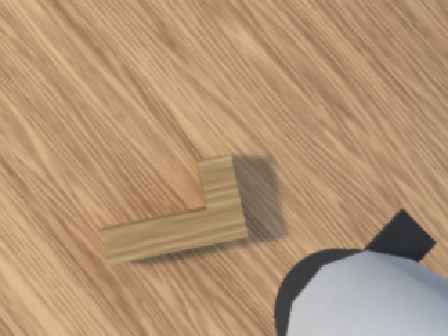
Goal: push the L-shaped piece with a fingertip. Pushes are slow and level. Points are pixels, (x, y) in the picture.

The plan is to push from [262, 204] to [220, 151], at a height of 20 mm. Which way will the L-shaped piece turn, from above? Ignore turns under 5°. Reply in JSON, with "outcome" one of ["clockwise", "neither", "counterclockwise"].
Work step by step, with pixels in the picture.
In the picture, it goes mostly up.
The center of mass is at [184, 219].
The push's line passes right of the center of mass.
Pushing up, right of the center of mass, turns it counterclockwise.
Answer: {"outcome": "counterclockwise"}
